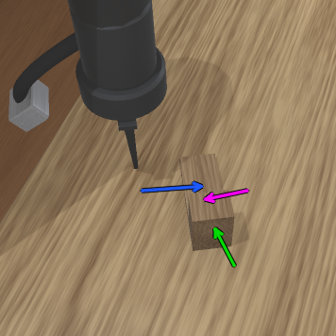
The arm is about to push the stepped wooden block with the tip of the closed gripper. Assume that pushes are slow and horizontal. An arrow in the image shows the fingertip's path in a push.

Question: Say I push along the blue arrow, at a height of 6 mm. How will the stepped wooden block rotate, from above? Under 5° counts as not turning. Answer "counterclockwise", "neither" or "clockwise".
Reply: clockwise
